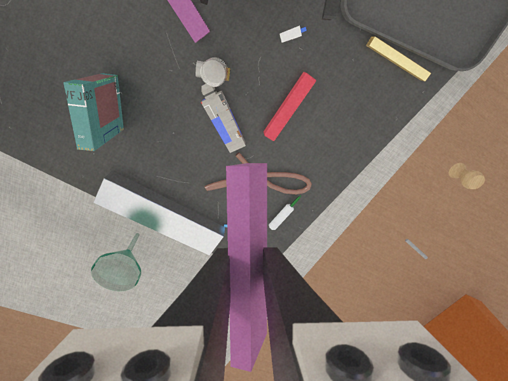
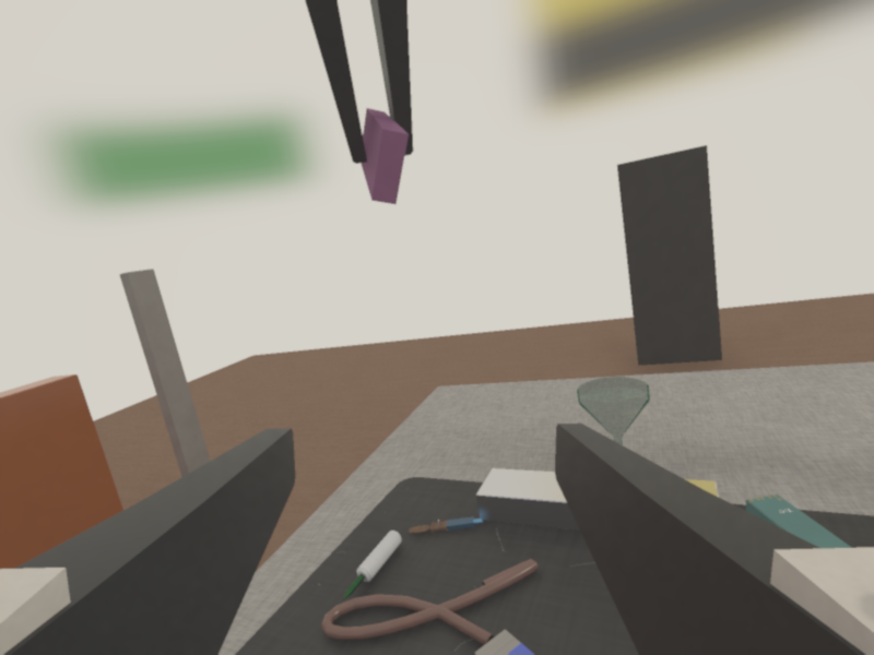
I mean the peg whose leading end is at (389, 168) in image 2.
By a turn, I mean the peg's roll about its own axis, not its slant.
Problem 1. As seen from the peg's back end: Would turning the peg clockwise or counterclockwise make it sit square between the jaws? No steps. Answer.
clockwise
